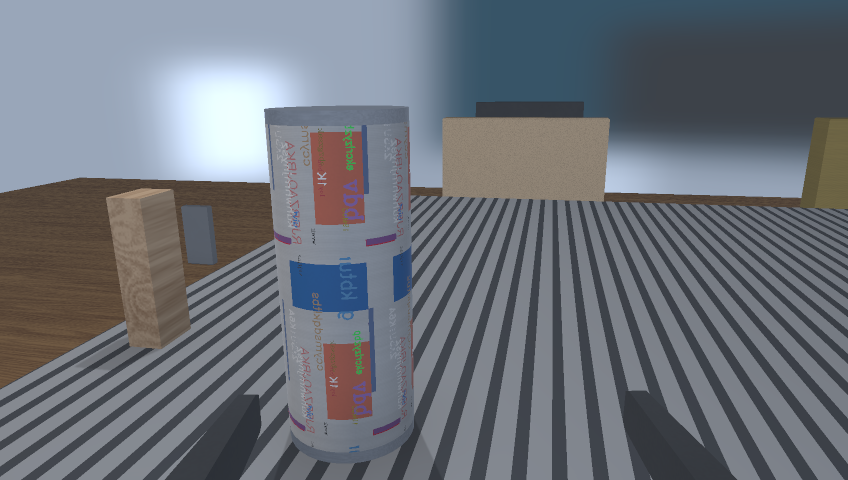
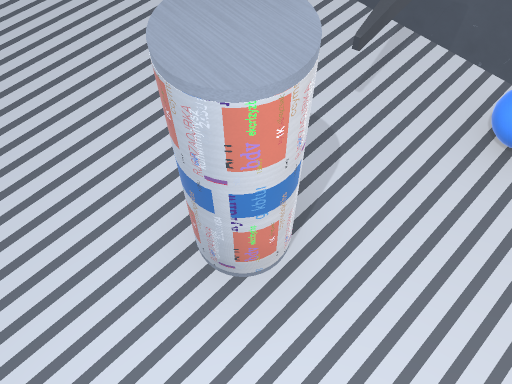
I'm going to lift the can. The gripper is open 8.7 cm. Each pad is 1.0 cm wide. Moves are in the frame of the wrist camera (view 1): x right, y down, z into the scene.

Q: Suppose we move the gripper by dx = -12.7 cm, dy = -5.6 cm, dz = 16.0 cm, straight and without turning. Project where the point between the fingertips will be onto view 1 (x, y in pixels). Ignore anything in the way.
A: (191, 209)

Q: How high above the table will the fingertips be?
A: 8.1 cm

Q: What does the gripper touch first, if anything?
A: The can
